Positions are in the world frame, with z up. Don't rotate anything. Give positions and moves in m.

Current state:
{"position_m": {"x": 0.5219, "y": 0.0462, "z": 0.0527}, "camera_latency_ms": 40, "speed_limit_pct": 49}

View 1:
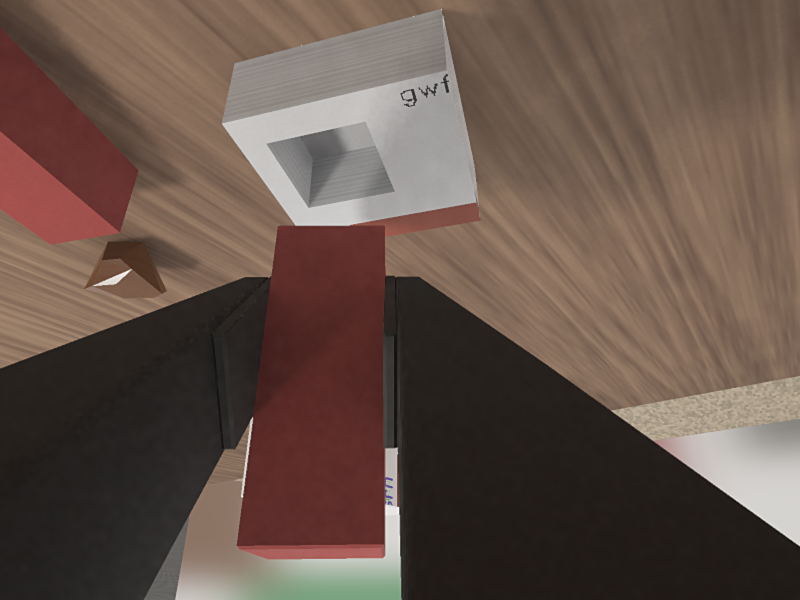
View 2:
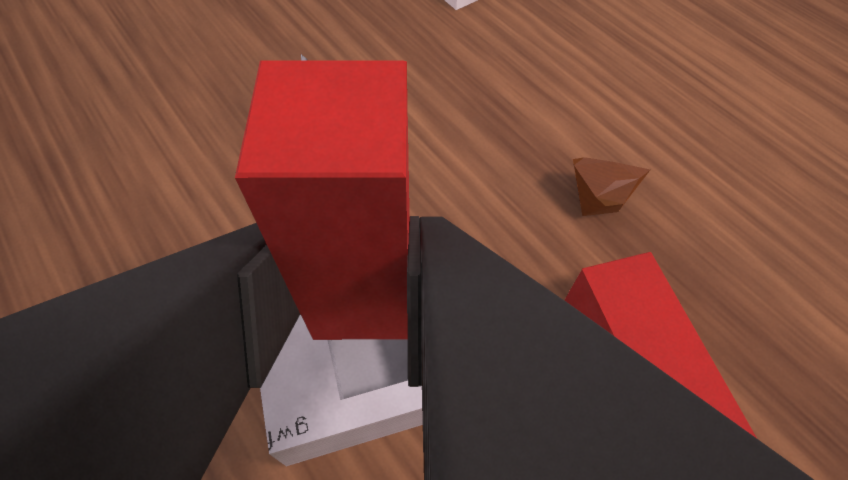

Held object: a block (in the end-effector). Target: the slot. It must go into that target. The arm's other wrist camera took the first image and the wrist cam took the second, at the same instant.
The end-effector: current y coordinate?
0.0462 m
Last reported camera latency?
40 ms
